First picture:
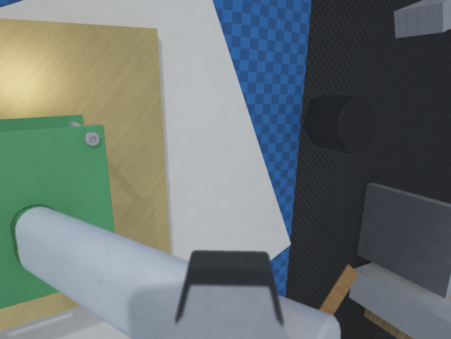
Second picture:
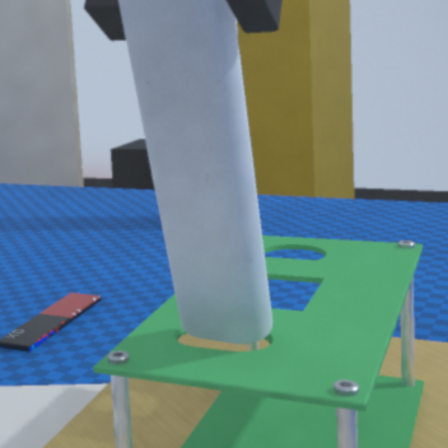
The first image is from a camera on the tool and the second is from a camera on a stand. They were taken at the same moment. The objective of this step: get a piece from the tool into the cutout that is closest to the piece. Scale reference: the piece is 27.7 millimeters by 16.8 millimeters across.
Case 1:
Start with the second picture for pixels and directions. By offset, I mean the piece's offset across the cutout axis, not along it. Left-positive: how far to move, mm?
1.2 mm
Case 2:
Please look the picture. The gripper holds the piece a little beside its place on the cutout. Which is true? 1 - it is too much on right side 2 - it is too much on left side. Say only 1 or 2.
1
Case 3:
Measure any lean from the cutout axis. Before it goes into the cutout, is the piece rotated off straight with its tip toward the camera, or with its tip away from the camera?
It's rotated with its tip away from the camera.
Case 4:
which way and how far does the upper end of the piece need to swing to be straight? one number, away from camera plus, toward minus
+21°
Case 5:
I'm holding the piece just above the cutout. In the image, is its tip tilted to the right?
Yes
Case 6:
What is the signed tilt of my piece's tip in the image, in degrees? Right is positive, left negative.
5°
